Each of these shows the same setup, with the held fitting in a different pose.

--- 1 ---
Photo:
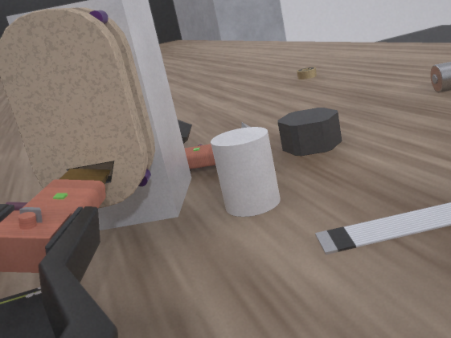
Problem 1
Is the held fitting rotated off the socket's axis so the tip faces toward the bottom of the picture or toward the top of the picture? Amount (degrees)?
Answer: 0°
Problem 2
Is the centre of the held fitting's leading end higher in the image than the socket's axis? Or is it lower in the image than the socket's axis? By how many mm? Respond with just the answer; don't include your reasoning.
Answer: 0 mm
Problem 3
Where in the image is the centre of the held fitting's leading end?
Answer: (91, 175)

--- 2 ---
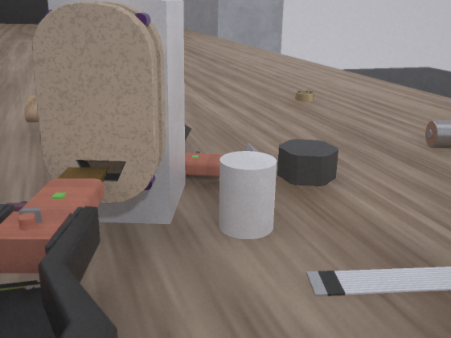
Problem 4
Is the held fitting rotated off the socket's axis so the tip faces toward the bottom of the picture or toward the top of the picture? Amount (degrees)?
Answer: up, 1°
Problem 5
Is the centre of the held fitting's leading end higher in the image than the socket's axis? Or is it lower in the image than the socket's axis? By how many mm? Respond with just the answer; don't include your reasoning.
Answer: 0 mm
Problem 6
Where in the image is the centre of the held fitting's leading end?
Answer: (89, 174)

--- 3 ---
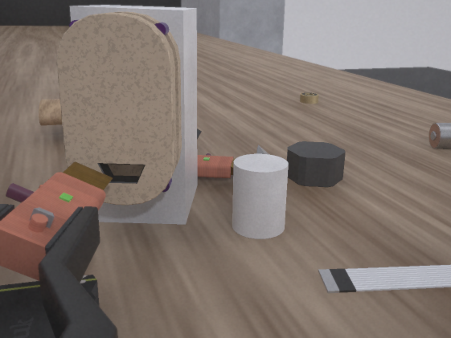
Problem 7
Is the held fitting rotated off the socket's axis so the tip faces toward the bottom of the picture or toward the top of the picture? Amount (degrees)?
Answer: 0°
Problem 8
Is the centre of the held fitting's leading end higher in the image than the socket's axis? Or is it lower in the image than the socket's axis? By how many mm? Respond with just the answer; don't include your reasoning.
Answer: higher, 3 mm
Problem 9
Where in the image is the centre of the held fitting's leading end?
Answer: (91, 175)

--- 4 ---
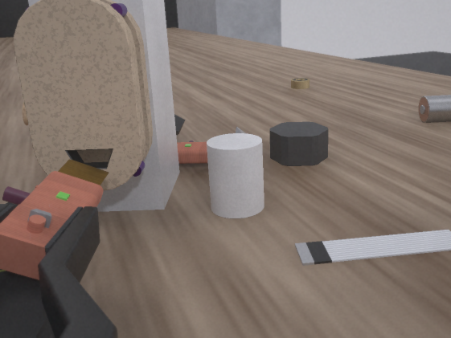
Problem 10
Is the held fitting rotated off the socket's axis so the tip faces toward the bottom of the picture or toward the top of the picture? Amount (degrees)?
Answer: up, 2°
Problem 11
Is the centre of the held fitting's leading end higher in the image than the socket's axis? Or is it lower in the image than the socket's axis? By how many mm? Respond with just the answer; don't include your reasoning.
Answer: lower, 2 mm
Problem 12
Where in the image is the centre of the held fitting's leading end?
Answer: (87, 172)
